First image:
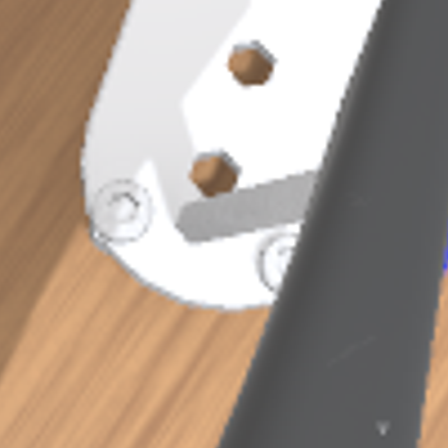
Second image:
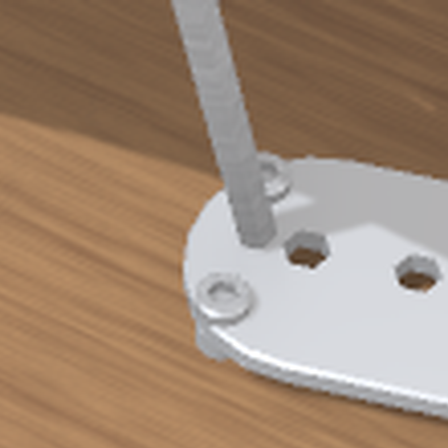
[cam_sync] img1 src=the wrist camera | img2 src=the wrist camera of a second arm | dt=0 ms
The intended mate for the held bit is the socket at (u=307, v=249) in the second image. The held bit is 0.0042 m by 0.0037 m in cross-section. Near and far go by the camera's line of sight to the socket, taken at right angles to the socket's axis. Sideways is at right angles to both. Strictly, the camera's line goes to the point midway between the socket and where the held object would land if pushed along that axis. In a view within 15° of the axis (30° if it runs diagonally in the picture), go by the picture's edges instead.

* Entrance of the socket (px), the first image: (215, 173)
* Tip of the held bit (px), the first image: (196, 222)
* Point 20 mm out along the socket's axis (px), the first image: (246, 105)
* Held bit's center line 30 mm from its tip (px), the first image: (305, 196)
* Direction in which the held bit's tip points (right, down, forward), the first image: [-0.41, 0.19, 0.89]
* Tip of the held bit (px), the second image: (257, 232)
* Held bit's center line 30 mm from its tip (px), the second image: (207, 50)
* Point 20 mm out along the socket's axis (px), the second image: (317, 99)
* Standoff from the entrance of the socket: 1 mm
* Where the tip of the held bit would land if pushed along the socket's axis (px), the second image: (257, 236)
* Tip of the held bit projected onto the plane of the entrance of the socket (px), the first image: (196, 224)
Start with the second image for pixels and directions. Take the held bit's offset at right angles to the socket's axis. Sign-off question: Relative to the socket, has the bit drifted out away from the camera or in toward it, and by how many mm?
Out away from the camera, 1 mm
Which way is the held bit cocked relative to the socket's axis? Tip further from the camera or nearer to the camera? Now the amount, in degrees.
Further, 11°
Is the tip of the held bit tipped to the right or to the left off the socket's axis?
Right
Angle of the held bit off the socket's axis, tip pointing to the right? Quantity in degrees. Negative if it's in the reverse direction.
10
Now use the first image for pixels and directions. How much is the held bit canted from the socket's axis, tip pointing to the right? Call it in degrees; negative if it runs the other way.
-13
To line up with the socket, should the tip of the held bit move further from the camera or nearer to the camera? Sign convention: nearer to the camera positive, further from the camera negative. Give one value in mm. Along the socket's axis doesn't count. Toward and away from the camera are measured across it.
-5
